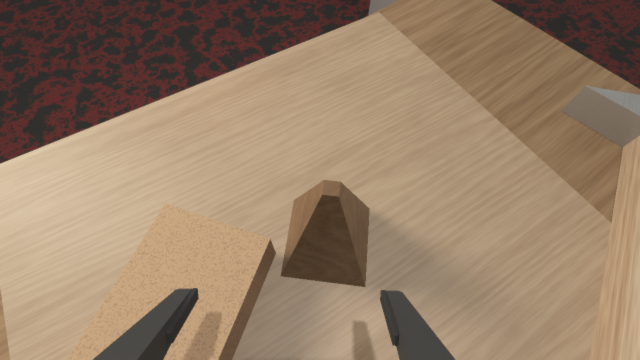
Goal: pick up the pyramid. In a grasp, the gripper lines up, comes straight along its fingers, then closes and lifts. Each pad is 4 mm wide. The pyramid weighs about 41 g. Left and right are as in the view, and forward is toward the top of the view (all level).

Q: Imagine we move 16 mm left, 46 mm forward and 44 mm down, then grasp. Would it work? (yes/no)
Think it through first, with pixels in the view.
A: Open fingertips: (210, 216) and (328, 217)
Their height above the table: 35 mm
Way in: a finger hits the pyramid at (341, 229).
Answer: no

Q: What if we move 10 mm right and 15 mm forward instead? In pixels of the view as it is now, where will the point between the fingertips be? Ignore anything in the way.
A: (317, 251)

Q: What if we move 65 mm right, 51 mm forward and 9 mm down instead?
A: (442, 177)

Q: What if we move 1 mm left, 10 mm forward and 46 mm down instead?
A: (295, 289)

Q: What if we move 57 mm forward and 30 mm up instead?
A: (290, 105)

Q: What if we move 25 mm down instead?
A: (294, 304)

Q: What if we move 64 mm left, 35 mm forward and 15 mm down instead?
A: (148, 214)

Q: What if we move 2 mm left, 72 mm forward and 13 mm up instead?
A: (289, 104)

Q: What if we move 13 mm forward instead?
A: (291, 255)
